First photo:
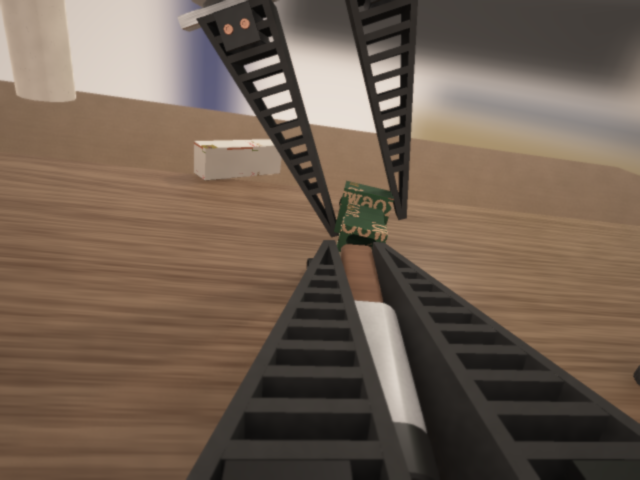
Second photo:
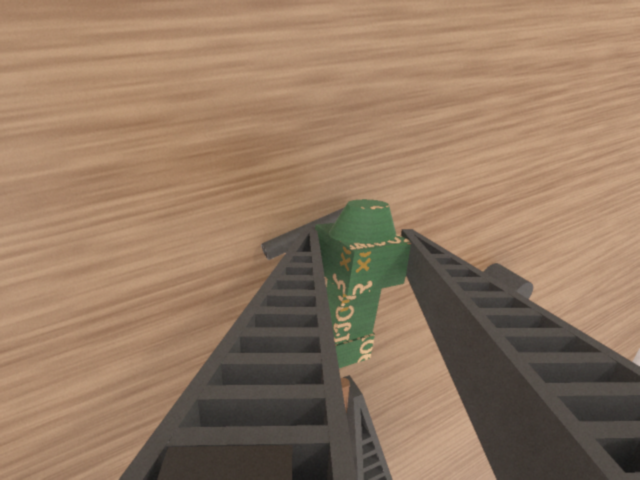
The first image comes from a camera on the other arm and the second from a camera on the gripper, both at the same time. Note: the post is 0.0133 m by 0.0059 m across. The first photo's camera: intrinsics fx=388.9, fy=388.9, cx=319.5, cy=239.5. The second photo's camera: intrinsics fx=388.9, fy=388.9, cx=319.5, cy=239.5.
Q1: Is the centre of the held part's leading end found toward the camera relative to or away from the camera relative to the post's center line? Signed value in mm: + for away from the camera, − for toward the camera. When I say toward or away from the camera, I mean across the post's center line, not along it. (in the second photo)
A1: 3.0

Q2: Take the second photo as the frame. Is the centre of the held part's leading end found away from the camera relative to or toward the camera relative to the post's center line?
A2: Away

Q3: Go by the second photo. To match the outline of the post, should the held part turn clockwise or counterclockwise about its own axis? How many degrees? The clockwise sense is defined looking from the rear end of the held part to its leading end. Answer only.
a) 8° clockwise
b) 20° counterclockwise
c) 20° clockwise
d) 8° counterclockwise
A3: a

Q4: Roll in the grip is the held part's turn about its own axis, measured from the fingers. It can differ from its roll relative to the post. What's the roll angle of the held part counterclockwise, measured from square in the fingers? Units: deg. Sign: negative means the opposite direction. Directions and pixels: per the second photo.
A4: 28

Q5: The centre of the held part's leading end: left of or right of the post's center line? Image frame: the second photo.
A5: Right

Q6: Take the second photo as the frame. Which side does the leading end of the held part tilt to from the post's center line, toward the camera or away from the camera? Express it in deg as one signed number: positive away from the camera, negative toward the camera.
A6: -2

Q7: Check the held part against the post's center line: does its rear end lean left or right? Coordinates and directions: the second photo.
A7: Right

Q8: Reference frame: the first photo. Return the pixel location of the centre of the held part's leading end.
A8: (361, 243)

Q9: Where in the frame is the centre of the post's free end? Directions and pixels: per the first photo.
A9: (356, 251)

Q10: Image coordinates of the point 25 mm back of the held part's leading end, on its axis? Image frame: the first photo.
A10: (362, 225)

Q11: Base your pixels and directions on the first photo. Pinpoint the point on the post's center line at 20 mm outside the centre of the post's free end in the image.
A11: (354, 234)

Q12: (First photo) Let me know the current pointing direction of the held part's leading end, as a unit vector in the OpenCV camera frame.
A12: [-0.12, 0.37, -0.92]

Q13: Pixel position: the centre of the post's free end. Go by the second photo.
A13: (335, 384)

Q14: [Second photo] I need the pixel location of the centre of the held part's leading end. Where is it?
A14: (342, 355)

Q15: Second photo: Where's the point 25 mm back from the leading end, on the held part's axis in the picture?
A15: (350, 306)

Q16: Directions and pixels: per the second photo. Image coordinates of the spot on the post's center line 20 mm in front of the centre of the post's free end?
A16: (338, 348)

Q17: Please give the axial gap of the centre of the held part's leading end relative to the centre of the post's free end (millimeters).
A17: 14.2 mm

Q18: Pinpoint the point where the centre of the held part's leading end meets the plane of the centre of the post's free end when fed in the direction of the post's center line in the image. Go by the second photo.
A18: (340, 380)

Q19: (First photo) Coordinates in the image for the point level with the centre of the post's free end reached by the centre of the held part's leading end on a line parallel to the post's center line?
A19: (363, 255)

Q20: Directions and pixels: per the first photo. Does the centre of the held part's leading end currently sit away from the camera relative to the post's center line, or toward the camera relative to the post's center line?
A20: Away

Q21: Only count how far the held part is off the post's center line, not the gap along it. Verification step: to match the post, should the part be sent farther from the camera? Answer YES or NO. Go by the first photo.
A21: NO
